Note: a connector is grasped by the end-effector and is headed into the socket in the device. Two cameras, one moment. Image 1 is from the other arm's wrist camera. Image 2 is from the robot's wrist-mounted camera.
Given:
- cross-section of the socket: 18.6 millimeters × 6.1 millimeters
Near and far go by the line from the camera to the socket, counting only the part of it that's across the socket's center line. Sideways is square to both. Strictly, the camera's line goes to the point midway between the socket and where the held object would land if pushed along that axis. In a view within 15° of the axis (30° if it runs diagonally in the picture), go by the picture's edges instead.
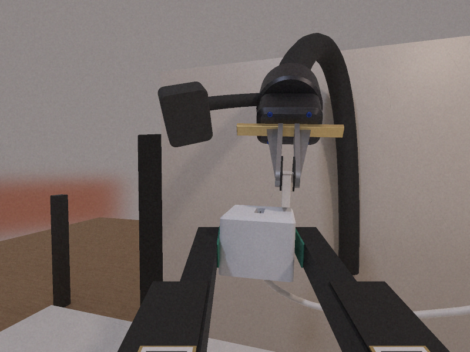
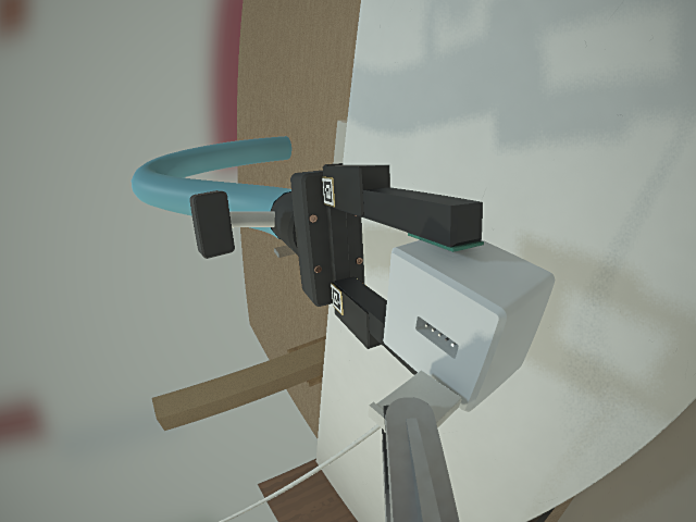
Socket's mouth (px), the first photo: (259, 210)
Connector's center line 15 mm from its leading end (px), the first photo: (286, 184)
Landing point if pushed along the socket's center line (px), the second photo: (444, 385)
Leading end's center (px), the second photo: (440, 388)
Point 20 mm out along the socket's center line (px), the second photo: (387, 363)
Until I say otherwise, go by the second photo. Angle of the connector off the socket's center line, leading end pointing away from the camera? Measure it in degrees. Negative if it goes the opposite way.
2.7
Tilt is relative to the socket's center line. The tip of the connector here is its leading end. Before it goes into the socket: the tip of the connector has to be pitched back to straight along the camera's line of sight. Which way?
Toward the lens
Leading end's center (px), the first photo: (285, 206)
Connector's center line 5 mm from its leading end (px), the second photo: (430, 396)
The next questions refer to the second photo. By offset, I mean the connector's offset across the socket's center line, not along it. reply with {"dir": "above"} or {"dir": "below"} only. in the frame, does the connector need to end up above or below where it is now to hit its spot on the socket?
{"dir": "above"}
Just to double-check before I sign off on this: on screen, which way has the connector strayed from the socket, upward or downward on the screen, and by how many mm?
Downward, 15.4 mm
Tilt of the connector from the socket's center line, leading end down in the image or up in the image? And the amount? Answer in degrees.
Up, 5.9°
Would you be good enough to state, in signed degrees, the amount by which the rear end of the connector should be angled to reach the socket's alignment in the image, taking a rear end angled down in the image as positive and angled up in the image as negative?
-5.9°
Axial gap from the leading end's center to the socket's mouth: 2.0 mm
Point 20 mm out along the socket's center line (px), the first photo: (260, 180)
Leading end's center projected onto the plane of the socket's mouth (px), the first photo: (285, 209)
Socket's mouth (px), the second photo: (435, 337)
